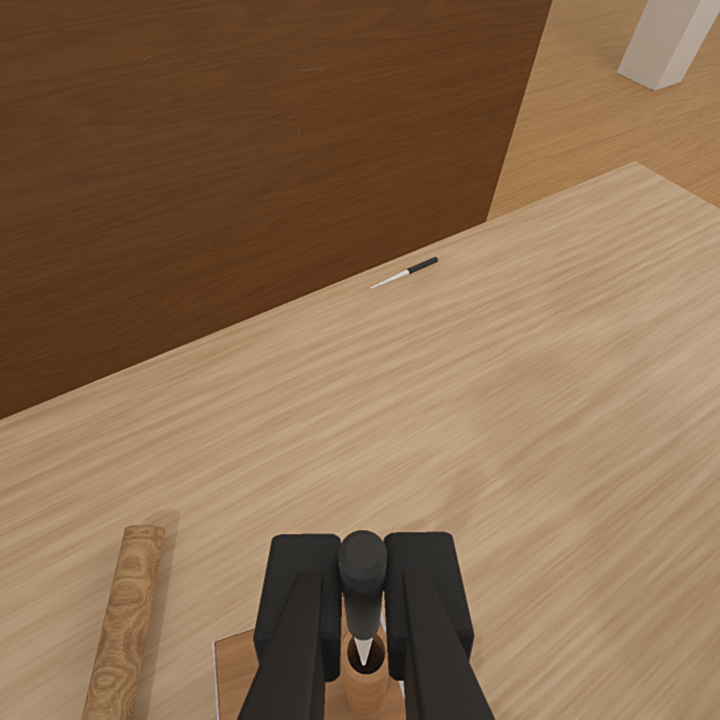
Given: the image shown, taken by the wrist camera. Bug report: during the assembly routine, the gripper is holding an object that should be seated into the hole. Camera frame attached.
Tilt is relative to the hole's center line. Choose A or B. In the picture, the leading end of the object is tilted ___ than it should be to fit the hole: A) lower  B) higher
B
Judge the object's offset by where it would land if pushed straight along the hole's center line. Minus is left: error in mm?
-0.7 mm
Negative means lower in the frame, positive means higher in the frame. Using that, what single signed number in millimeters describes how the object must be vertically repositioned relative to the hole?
+5.8 mm
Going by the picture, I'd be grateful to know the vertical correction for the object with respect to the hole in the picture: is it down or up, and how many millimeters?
Up, 5.8 mm
